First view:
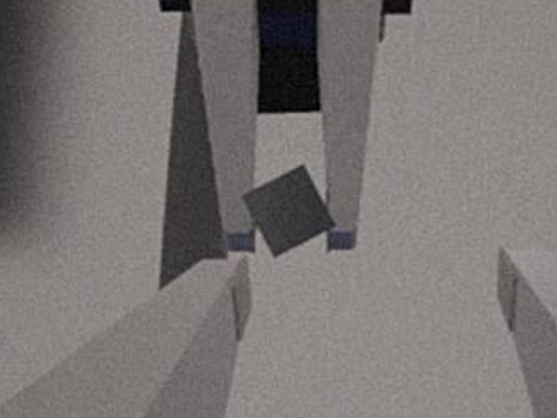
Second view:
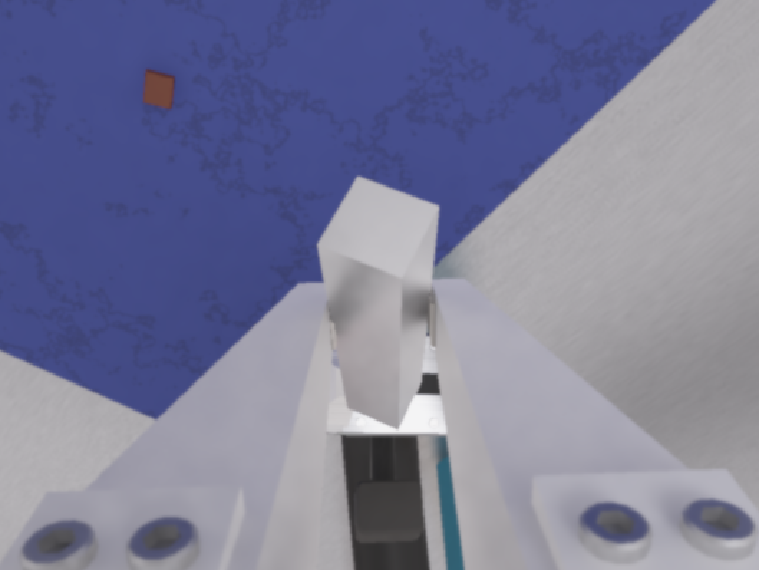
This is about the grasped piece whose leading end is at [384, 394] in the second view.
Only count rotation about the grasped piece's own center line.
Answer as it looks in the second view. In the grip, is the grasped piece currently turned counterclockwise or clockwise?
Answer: Clockwise
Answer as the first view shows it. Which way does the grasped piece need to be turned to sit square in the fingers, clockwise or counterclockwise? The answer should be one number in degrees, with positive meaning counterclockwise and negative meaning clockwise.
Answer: -27
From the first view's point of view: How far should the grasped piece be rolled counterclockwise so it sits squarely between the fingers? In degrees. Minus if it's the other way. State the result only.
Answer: -27
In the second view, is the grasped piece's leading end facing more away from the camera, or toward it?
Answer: Away
